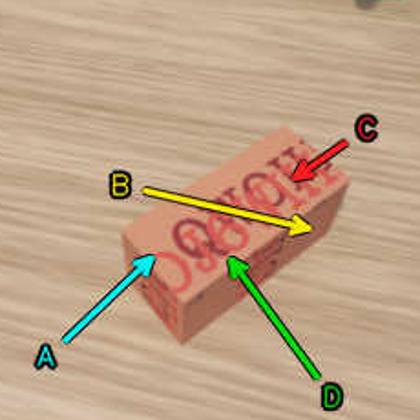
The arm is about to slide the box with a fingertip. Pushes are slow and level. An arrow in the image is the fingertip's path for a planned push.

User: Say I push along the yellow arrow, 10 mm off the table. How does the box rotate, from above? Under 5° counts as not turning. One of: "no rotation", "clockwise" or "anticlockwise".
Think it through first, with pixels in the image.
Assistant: The push goes from [145, 190] to [307, 228].
In the image, it goes mostly right.
The center of mass is at [234, 231]. Projected to the push's height, it's at [232, 242].
The push's line passes above the center of mass.
Pushing right, above the center of mass, turns it clockwise.
Answer: clockwise
